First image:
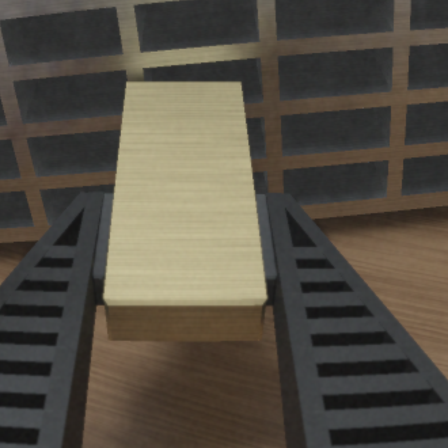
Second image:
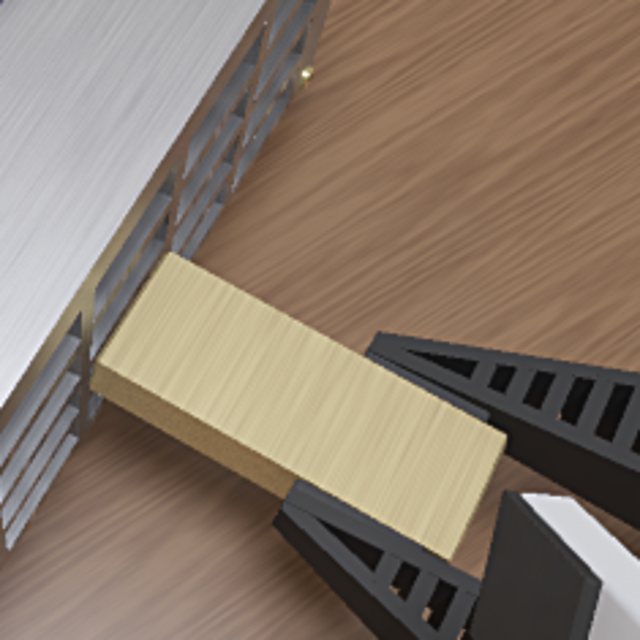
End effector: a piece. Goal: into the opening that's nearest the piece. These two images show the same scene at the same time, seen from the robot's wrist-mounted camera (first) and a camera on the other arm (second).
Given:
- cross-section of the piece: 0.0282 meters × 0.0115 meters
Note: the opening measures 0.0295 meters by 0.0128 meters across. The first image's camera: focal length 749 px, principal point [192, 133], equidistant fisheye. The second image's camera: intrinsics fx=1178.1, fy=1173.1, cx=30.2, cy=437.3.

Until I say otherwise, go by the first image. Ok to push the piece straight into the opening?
No. Tilt the piece's rear end 4 deg closer to the camera, pivoting on its tip. Twist it 6 deg counterclockwise, as seen from its rear end. Move the piece 5.1 mm right and 2.8 mm closer to the camera. Then guide it straight in.
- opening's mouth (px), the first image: [203, 85]
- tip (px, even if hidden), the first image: [183, 99]
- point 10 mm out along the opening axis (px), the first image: [204, 104]
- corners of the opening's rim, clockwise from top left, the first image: [142, 68], [260, 57], [263, 102], [149, 112]
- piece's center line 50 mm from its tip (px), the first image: [184, 237]
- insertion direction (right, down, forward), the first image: [-0.01, -0.52, 0.85]
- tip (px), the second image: [126, 318]
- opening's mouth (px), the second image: [130, 285]
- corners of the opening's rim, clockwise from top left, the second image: [170, 209], [165, 243], [91, 360], [92, 331]
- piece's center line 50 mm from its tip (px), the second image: [360, 448]
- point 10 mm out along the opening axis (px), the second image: [176, 309]
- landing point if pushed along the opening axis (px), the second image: [116, 312]
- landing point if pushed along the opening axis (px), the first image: [183, 95]
